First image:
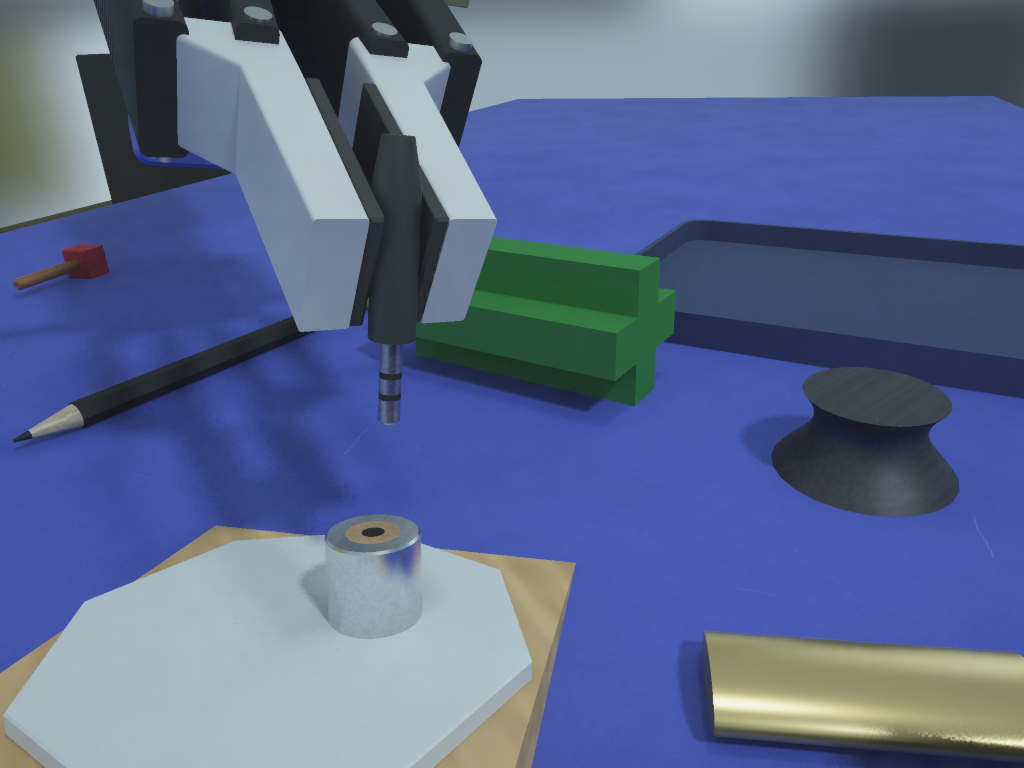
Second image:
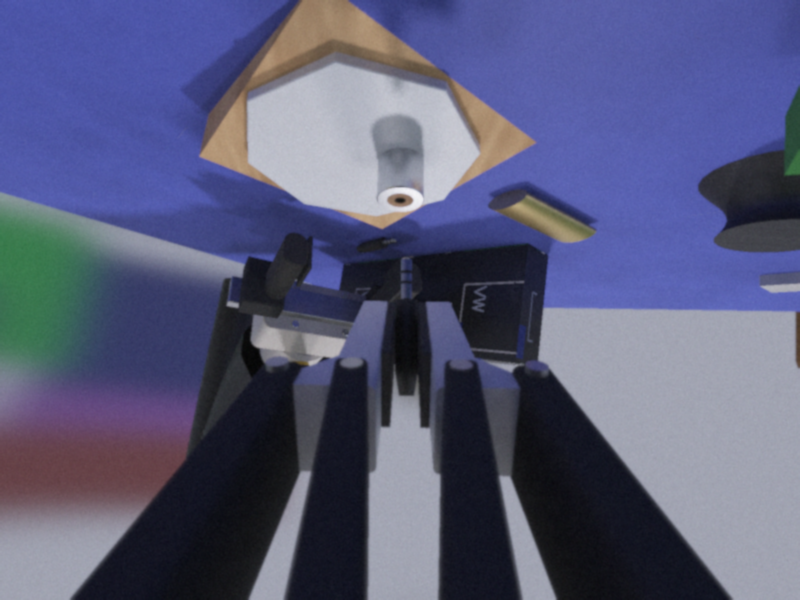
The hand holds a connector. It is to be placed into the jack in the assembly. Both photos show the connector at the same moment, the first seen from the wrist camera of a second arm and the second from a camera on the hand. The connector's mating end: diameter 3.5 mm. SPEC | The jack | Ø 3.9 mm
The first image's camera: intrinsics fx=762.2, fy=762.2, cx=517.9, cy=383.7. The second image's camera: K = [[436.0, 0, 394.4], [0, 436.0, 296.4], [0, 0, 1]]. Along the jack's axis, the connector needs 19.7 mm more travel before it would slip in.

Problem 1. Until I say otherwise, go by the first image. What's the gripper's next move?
Tilt the connector's rear end 3° left and 7° away from the camera, pivoting on its tip. Shift the connector 3.1 mm left and 2.4 mm away from the camera. Then slide it straight in.
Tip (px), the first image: (388, 422)
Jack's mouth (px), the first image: (373, 532)
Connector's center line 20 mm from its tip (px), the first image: (393, 299)
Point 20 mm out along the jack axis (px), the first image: (368, 417)
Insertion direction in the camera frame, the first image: [-0.01, 0.97, 0.23]
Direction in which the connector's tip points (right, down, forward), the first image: [-0.09, 0.94, 0.33]
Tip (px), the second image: (406, 258)
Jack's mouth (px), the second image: (400, 200)
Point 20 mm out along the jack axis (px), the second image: (399, 255)
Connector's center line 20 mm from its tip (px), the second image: (406, 319)
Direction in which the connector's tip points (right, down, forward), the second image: [0.00, -0.98, 0.19]
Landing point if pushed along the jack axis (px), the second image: (406, 205)
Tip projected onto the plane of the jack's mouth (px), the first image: (392, 536)
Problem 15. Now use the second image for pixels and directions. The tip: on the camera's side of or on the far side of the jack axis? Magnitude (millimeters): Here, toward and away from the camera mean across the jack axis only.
3.2 mm to the far side
